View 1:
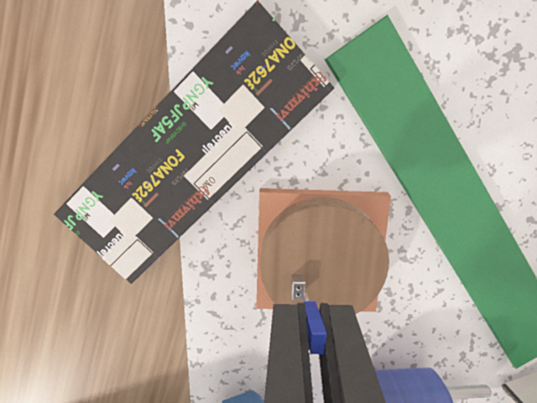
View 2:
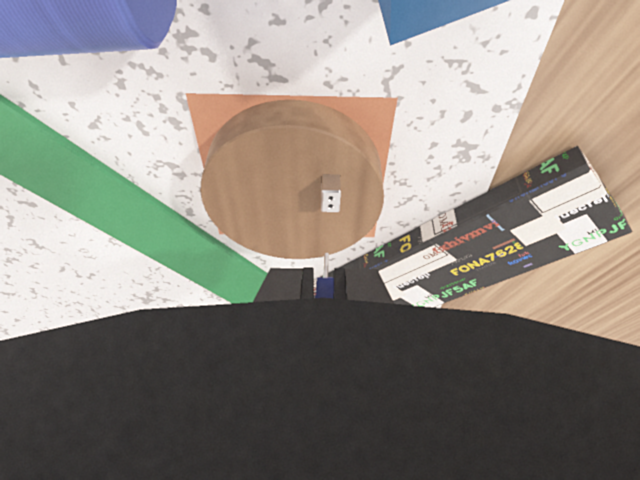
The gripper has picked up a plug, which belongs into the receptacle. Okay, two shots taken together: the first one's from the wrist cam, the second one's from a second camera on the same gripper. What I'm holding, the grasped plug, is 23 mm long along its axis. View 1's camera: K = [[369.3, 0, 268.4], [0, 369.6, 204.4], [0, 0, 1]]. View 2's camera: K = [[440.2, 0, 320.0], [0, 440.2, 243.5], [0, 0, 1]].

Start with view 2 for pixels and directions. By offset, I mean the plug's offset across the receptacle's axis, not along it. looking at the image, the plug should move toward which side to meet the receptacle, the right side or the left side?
the right side
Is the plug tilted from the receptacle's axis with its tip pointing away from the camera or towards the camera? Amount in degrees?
Towards, 2°
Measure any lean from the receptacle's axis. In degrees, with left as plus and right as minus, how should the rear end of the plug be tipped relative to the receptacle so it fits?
-2°
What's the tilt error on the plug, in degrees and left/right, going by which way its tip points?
2° right
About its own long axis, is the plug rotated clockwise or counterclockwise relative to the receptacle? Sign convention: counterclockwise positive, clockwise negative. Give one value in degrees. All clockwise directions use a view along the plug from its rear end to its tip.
+1
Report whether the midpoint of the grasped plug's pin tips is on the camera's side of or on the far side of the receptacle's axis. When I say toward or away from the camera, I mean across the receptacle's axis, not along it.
Far side
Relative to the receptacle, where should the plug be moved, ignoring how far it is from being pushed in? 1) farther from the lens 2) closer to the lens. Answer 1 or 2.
2
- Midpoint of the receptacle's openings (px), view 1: [298, 291]
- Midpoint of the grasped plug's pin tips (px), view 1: [305, 297]
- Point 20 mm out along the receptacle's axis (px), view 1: [304, 327]
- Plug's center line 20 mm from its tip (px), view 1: [316, 337]
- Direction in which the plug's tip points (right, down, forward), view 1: [-0.04, -0.25, 0.97]
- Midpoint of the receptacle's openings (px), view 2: [330, 202]
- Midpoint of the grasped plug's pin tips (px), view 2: [326, 257]
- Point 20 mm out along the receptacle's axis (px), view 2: [330, 272]
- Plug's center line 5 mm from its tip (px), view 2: [325, 276]
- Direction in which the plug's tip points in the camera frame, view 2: [0.05, -0.78, 0.62]
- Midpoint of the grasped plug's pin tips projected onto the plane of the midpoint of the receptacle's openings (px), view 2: [326, 217]
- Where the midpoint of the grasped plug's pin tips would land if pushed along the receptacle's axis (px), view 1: [301, 278]
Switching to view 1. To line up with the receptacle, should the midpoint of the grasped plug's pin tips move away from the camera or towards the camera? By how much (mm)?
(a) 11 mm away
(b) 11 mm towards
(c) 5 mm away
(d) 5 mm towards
c
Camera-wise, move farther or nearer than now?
Farther
